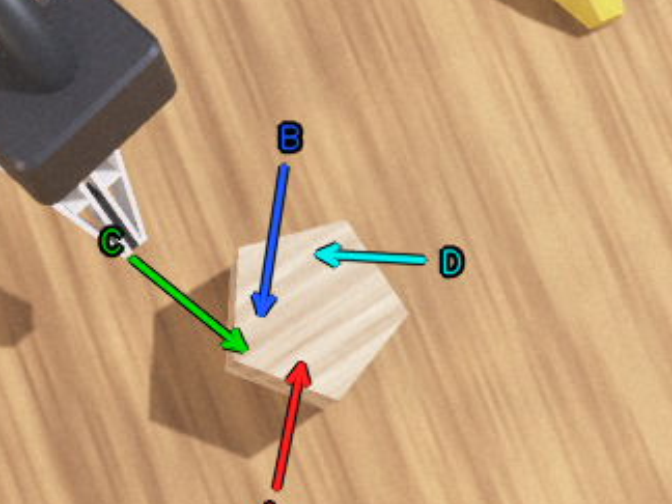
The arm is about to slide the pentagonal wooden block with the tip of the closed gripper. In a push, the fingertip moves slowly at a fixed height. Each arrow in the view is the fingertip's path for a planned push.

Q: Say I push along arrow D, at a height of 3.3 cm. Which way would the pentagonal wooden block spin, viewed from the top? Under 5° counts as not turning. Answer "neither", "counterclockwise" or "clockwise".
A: counterclockwise

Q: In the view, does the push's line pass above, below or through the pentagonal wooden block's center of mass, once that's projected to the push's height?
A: Above it

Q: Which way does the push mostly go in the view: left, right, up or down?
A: left

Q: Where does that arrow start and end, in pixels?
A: From (422, 260) to (319, 254)
